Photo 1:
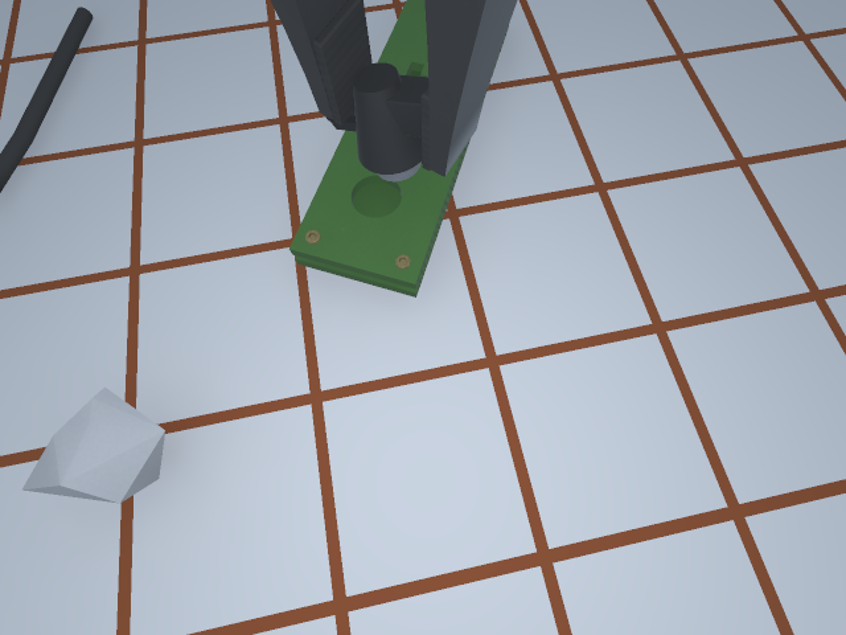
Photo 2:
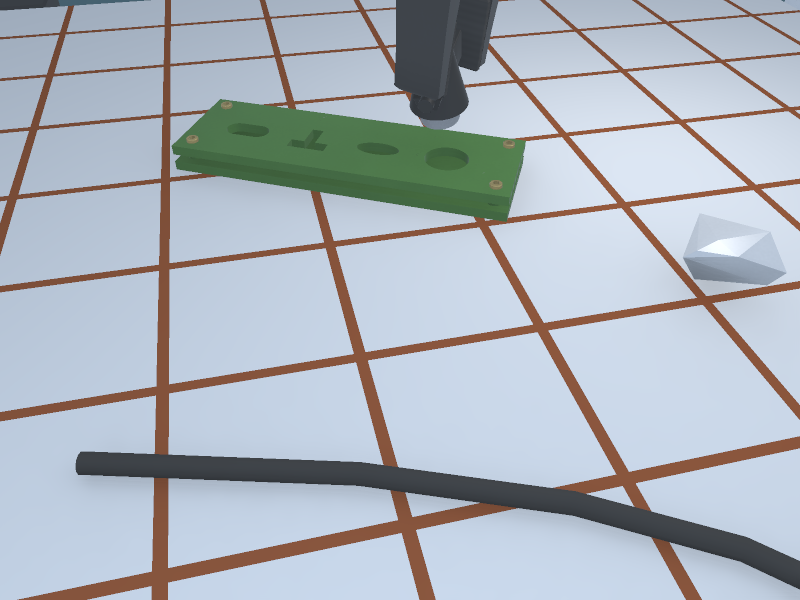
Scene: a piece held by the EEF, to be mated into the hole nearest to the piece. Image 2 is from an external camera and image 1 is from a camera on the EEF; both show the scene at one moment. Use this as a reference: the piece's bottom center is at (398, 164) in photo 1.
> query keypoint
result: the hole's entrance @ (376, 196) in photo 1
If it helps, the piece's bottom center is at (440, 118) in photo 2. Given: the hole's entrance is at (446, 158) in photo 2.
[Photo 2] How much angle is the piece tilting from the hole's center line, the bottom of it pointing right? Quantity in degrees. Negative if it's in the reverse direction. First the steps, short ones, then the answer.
Bottom at (440, 118)
10 mm back along its center line: (438, 93)
If it were straight, that would be at (441, 91)
The difference has a component of 2.9 px left
At about 2.95 px/mm, that's 2.9 / 2.95 = 1.0 mm
Its top leans asin(1.0 / 10) = 6° that way, so its bottom points right
Answer: +6

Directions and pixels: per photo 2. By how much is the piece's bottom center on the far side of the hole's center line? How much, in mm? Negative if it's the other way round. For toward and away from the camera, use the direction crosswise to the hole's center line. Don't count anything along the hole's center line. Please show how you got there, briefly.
Photo 2: bottom at (440, 118), hole at (446, 158)
Photo 1: bottom at (398, 164), hole at (376, 196)
Let g be the gap along the axis, d the offset away from photo 2's camera, and s the offset to the right in photo 2
s ≈ -3.0 mm
In photo 2 it looks 13.8 mm out along the axis: 0.87 g + 0.5 d = 13.8
In photo 1 it looks 7.7 mm across the axis (right is positive): 0.96 d - 0.29 s = 7.7
Solving: g = 11.8 mm, d = 7.1 mm
Answer: +7.1

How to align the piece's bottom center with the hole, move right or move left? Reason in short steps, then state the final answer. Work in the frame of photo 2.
Bottom at (440, 118), hole at (446, 158)
Gap along the axis ≈ 11.8 mm
Pushed straight in, it lands at (438, 148)
Its miss has a component of 8.6 px left
Scale that way ≈ 2.82 px/mm
Offset = 8.6 / 2.82 = 3.0 mm
Answer: Right

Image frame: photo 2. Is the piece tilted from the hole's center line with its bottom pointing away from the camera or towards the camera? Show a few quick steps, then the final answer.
Bottom at (440, 118)
10 mm back along its center line: (438, 93)
If it were straight, that would be at (441, 91)
The difference has a component of 2.0 px towards the camera
At about 1.3 px/mm, that's 2.0 / 1.3 = 1.5 mm
Its top leans asin(1.5 / 10) = 9° that way, so its bottom points away from the camera
Answer: Away
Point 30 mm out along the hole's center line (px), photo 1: (363, 121)
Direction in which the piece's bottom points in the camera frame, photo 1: [0.14, 0.45, 0.88]
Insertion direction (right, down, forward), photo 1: [0.00, 0.35, 0.94]
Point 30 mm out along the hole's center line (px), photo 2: (451, 77)
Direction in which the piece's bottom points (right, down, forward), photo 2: [0.10, 0.65, 0.75]
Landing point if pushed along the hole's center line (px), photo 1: (400, 189)

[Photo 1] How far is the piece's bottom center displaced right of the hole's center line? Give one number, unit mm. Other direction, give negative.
+7.7

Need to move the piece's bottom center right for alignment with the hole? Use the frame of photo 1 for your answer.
No
